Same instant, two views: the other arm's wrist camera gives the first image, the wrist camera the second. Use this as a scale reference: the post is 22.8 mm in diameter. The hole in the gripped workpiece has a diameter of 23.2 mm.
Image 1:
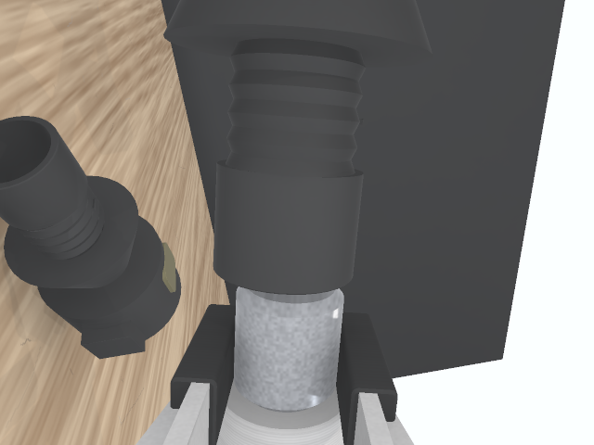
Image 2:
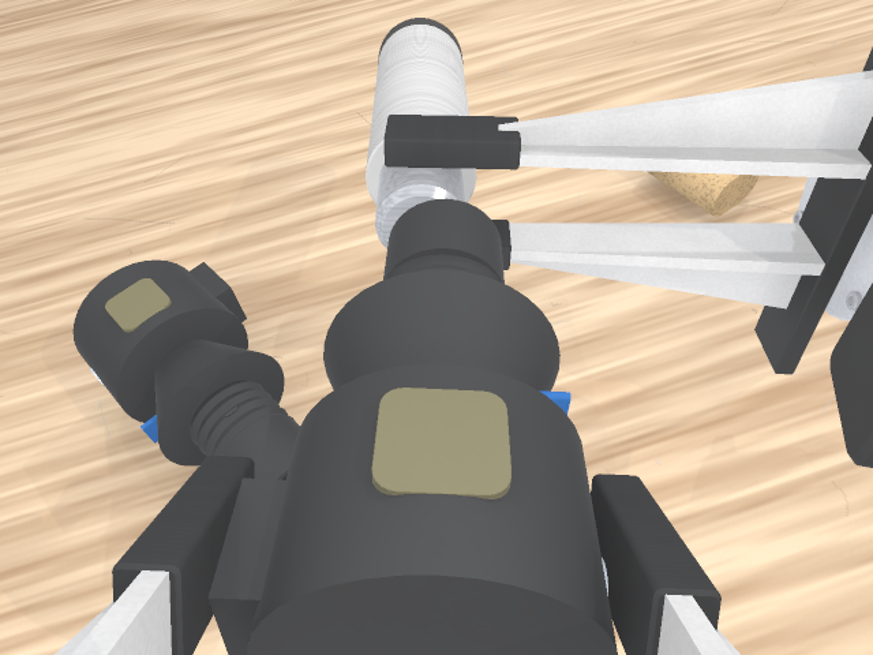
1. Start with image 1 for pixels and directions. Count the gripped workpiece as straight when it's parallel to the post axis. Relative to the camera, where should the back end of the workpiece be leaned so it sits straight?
Toward the camera
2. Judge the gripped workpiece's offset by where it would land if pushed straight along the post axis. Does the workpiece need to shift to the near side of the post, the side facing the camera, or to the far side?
far
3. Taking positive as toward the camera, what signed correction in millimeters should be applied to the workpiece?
-5.6 mm
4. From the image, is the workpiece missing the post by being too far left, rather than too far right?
Yes
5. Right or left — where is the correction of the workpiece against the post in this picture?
Right
